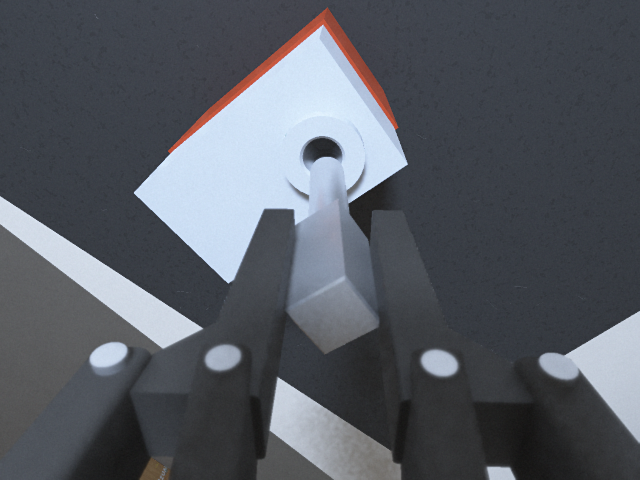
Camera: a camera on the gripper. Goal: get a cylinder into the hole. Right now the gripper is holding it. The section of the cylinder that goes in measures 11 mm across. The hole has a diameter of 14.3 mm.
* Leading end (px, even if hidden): (326, 172)
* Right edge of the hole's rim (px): (342, 159)
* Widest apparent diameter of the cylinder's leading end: 28 px
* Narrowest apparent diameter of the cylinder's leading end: 26 px
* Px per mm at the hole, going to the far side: 2.7
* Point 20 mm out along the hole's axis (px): (320, 180)
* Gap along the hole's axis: 16 mm
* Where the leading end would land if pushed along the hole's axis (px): (327, 155)
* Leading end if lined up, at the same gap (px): (321, 175)
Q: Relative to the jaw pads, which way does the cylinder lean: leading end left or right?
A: Left
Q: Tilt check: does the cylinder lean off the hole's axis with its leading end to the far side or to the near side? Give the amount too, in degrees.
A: 0°
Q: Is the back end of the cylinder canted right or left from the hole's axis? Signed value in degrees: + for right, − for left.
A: 2
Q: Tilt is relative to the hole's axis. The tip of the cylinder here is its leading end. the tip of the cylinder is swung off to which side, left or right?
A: left
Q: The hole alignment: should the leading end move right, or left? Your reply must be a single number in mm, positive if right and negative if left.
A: -2
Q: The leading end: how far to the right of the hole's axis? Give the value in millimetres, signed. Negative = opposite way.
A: 2
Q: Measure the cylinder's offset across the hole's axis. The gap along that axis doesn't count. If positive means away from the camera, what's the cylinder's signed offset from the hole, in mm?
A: -1 mm
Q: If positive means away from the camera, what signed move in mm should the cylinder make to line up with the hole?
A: +1 mm
